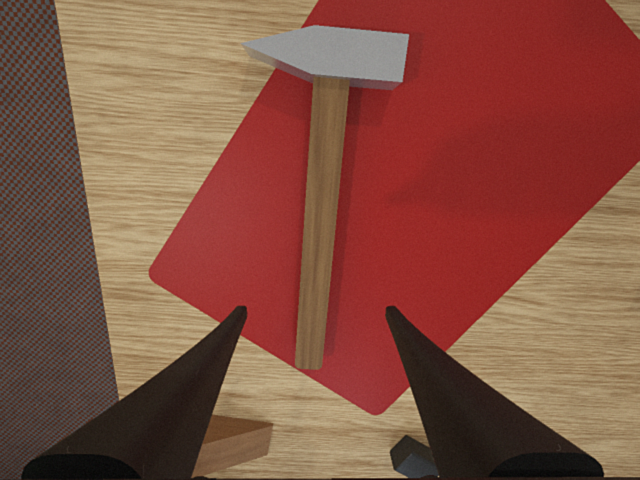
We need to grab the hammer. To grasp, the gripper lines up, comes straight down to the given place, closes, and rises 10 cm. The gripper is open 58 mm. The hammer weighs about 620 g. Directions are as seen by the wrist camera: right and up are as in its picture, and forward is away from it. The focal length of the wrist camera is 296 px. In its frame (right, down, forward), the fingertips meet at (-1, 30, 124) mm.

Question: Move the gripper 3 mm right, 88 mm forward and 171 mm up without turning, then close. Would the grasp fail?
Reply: Yes.

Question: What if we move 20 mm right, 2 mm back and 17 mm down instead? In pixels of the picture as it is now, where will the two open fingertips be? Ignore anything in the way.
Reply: (294, 353) and (434, 353)

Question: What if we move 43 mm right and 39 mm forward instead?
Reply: (343, 294) and (448, 294)

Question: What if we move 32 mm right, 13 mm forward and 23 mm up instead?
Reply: (322, 255) and (446, 256)

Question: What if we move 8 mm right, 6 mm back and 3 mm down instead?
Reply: (264, 322) and (409, 323)

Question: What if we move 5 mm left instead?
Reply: (234, 311) and (372, 311)

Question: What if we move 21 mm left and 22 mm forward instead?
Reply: (215, 300) and (333, 301)

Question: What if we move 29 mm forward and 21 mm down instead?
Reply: (260, 339) and (373, 339)

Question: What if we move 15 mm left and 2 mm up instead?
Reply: (210, 305) and (348, 306)
